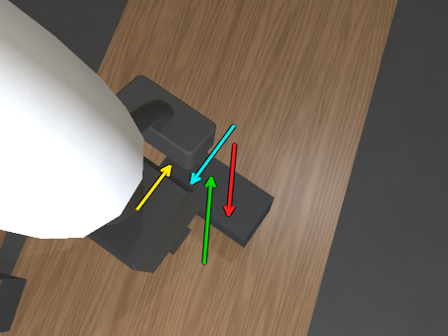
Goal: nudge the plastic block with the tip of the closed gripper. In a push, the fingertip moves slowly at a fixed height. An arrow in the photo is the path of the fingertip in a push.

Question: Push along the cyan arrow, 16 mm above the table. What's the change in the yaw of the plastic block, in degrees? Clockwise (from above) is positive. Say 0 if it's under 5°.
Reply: -26
